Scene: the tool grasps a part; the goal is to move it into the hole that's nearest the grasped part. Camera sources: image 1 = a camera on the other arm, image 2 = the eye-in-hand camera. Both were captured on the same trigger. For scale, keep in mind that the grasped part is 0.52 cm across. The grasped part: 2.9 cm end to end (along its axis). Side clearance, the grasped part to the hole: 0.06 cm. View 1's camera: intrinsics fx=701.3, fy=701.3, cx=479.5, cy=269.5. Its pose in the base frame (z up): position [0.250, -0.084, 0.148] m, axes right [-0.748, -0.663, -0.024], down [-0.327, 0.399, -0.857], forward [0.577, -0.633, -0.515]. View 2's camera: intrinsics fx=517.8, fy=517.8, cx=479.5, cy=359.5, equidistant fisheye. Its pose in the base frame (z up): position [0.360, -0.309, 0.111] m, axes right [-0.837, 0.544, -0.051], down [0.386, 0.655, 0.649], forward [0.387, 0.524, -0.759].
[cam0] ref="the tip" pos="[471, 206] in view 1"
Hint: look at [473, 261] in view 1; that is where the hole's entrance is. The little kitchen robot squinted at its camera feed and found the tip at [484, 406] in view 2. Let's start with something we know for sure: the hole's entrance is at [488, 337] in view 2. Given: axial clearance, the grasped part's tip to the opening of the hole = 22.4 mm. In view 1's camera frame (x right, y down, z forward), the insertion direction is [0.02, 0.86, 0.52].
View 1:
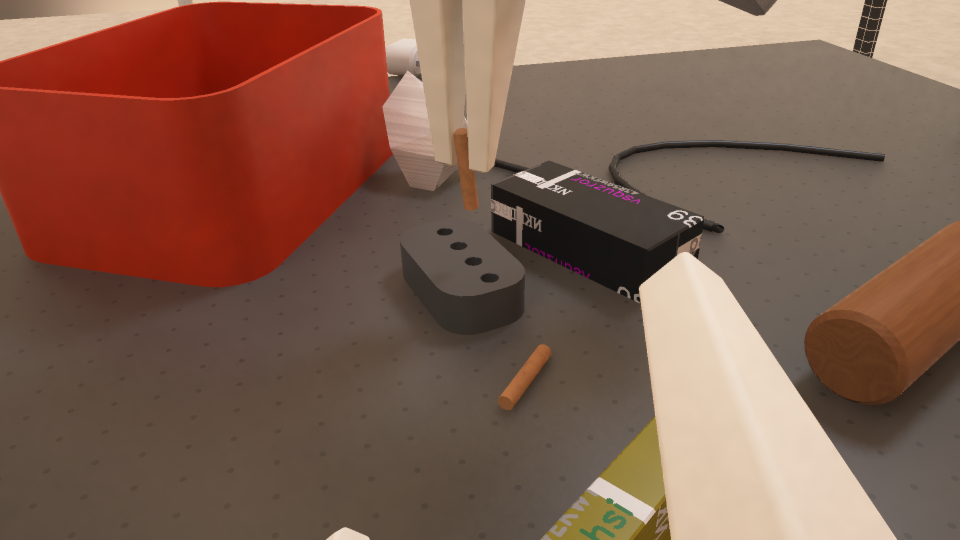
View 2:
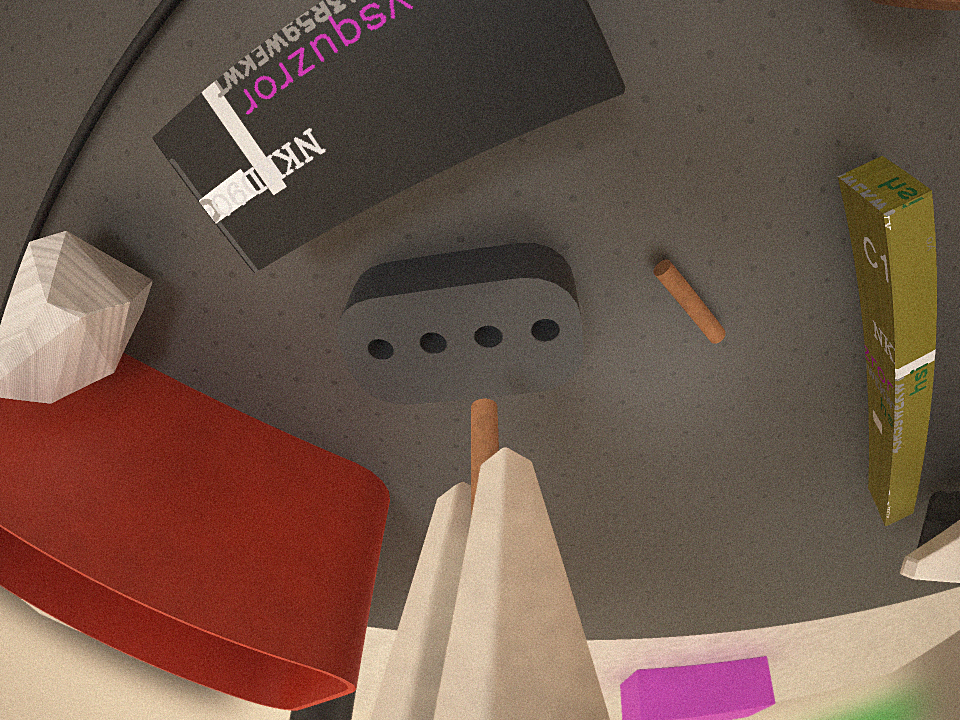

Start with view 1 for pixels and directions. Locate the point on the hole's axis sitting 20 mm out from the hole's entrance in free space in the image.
[471, 212]
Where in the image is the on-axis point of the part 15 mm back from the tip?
[466, 169]
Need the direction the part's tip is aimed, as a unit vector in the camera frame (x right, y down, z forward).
[0.12, 0.80, 0.59]
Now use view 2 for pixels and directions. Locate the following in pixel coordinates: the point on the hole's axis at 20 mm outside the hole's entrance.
[484, 398]
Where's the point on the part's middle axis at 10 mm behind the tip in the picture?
[485, 448]
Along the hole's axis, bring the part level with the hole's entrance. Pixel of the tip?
[488, 337]
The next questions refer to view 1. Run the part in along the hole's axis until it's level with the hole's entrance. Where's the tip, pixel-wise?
[473, 261]
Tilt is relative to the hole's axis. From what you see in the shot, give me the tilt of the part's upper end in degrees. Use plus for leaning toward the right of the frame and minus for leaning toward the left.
-5°
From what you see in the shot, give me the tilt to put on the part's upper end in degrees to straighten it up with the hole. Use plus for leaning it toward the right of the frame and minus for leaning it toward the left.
5°
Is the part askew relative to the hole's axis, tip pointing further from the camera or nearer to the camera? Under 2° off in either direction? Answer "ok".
further
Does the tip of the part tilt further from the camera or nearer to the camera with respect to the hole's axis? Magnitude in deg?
further, 5°
